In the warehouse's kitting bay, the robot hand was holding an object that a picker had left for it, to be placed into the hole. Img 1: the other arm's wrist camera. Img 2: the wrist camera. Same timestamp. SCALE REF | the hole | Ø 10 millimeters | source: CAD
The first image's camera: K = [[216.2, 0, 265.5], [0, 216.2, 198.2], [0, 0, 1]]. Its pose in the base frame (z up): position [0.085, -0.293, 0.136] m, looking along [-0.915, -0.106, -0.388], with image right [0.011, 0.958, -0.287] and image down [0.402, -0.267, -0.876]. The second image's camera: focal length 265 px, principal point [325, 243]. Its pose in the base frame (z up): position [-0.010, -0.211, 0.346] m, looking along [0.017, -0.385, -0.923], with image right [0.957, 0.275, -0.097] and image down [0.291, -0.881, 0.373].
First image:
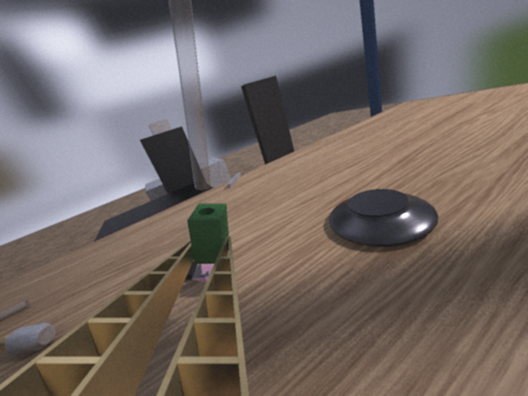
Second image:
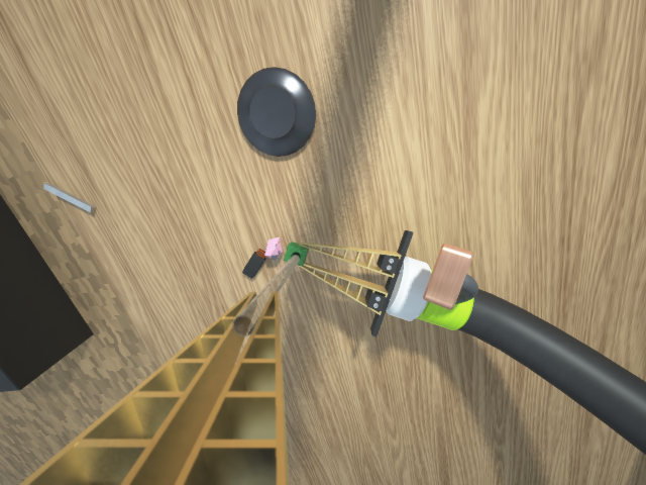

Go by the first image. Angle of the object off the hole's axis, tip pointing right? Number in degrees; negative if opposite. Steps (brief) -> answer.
Tip at [203, 187]
50 mm back along its center line: [190, 88]
If it were straight, that would be at [190, 88]
The difference has a component of 0.0 px right
At about 2.2 px/mm, that's 0.0 / 2.2 = 0.0 mm
Its tail end leans asin(0.0 / 50) = 0° that way
Answer: 0
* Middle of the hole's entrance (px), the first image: [206, 211]
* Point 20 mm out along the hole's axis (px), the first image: [202, 179]
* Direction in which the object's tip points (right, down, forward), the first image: [0.00, 0.92, 0.40]
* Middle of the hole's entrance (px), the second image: [295, 256]
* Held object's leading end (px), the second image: [295, 259]
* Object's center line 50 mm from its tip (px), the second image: [287, 268]
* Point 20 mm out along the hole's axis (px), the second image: [293, 259]
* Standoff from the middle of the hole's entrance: 16.1 mm
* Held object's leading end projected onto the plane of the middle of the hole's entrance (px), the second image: [297, 256]
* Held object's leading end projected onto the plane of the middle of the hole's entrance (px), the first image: [206, 212]
